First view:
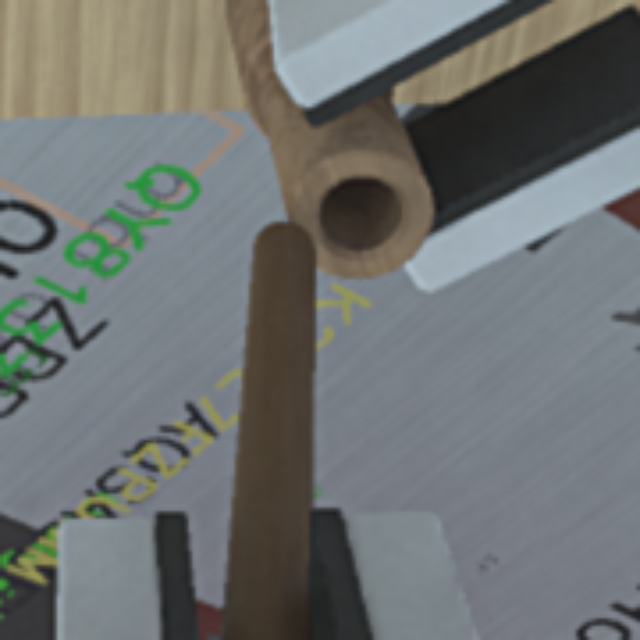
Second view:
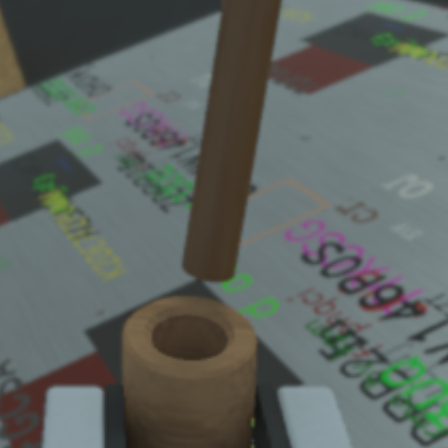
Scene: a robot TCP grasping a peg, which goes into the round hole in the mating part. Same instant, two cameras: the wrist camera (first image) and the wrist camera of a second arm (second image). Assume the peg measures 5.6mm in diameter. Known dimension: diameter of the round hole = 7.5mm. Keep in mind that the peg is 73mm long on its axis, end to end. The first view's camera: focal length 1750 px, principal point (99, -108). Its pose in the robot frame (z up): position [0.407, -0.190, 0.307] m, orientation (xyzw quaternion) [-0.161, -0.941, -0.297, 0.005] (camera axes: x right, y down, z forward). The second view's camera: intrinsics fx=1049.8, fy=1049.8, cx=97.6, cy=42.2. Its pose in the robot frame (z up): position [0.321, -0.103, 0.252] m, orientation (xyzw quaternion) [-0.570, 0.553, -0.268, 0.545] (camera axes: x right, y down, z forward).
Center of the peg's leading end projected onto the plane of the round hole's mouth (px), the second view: (207, 291)
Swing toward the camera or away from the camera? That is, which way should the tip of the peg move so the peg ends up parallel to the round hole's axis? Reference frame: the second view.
Away
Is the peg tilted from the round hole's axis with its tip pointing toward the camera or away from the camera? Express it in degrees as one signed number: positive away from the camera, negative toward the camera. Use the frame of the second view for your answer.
-5
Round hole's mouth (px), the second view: (189, 332)
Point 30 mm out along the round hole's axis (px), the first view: (425, 416)
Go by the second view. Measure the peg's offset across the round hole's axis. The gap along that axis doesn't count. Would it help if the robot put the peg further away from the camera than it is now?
No
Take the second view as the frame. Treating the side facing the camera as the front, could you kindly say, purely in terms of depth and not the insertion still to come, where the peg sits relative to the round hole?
Behind it
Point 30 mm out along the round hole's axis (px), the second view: (195, 44)
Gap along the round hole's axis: 2.7 mm
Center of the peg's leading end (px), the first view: (284, 250)
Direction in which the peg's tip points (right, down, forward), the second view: [-0.12, 0.95, 0.27]
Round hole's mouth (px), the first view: (361, 217)
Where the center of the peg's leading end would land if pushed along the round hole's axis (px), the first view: (280, 235)
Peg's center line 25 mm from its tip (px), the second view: (246, 37)
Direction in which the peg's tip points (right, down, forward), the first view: [0.12, -0.24, 0.96]
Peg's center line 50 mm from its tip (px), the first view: (268, 607)
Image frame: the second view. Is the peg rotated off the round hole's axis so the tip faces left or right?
Left
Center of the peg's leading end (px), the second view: (208, 269)
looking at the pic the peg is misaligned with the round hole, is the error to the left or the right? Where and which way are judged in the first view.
to the left
